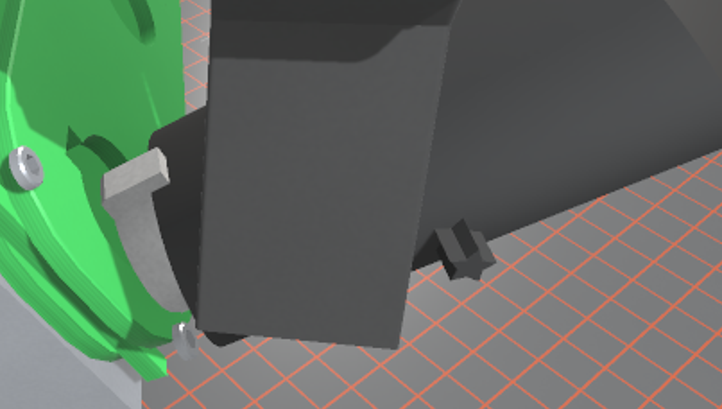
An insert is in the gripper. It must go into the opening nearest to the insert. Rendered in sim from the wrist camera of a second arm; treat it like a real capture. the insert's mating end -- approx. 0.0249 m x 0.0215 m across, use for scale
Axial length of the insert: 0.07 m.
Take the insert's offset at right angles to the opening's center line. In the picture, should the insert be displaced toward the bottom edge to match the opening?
No
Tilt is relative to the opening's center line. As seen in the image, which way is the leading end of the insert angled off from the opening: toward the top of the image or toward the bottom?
bottom
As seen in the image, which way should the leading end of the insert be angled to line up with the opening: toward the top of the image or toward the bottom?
top
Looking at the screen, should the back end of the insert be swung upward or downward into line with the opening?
downward
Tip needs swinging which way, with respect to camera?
Away from the camera.
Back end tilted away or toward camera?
away
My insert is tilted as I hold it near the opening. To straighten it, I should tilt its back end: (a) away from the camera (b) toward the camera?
b
